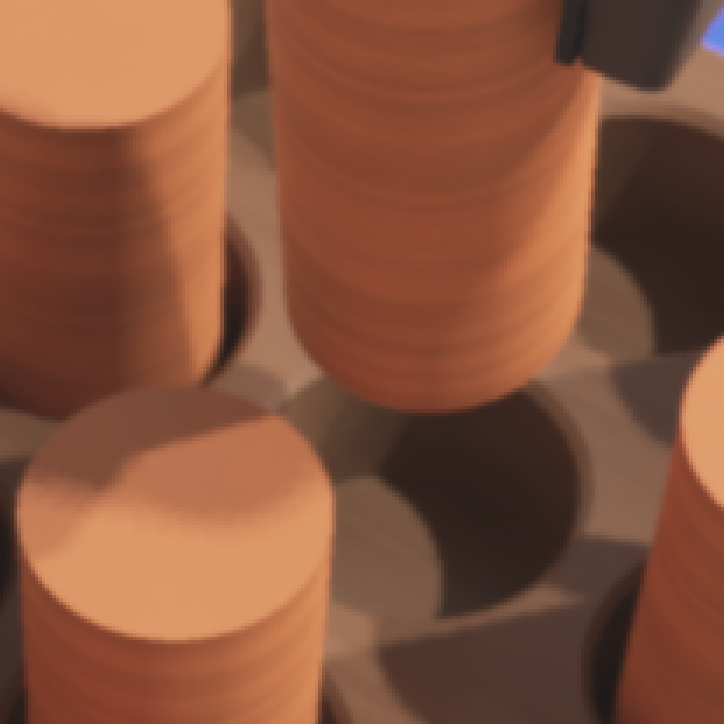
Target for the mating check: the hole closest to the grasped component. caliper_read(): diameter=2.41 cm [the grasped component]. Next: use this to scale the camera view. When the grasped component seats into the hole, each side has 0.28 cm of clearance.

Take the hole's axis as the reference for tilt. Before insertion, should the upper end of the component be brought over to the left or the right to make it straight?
right
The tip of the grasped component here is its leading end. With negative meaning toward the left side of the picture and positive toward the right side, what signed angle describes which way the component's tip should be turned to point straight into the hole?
-3°
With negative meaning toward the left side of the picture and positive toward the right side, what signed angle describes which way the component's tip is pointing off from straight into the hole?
+3°
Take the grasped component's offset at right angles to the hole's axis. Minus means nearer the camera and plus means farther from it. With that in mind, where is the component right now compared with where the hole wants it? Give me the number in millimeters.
-2.3 mm
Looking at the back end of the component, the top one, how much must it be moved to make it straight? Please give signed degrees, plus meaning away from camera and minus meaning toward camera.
+7°
